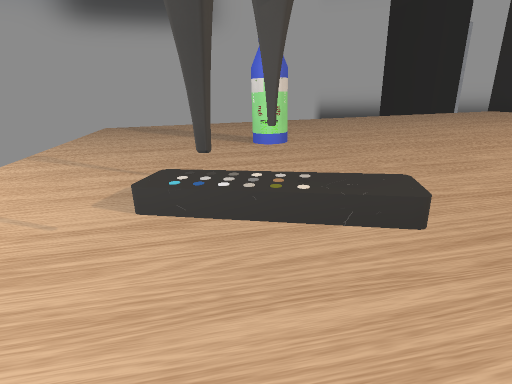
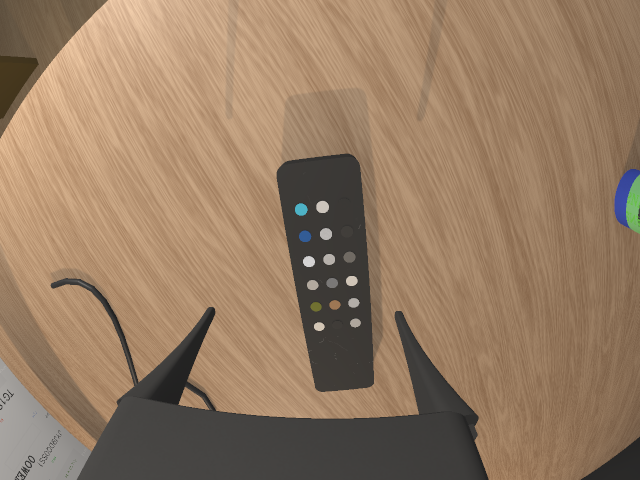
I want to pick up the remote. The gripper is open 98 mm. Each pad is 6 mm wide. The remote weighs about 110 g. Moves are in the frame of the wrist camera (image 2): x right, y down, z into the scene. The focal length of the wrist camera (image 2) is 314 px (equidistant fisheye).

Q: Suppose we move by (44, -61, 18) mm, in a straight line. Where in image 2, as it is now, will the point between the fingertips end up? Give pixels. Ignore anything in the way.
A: (380, 203)

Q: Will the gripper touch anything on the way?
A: Yes.
